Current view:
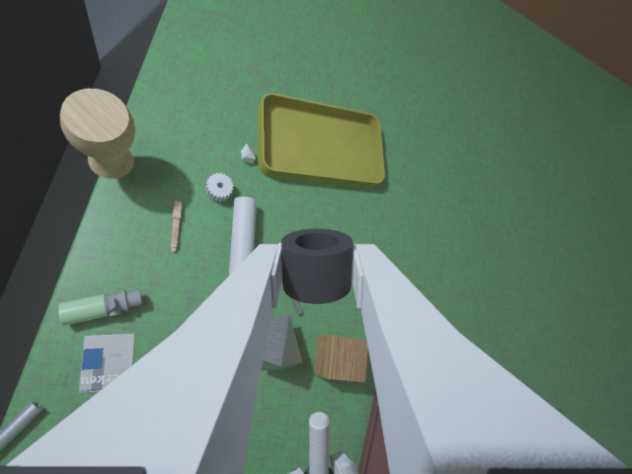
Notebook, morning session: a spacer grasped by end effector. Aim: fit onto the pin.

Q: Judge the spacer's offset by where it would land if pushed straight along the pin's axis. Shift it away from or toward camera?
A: Away
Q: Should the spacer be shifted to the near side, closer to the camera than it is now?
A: No
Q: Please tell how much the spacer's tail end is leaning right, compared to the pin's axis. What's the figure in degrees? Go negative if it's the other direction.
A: 0
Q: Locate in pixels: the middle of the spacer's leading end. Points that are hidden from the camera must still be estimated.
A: [316, 286]
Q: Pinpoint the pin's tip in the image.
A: [319, 419]
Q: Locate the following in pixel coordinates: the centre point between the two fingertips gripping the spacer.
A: [317, 257]
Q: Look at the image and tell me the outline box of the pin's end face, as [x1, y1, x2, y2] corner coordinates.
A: [310, 412, 327, 426]
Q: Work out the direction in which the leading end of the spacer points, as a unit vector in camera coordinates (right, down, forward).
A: [0.00, 0.93, 0.37]
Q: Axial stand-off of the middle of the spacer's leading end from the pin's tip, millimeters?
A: 61.8 mm
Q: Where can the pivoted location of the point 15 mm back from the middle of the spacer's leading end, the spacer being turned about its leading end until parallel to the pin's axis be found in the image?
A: [317, 243]
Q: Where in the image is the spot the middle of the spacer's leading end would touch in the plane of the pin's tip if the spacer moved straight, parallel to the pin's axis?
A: [316, 424]
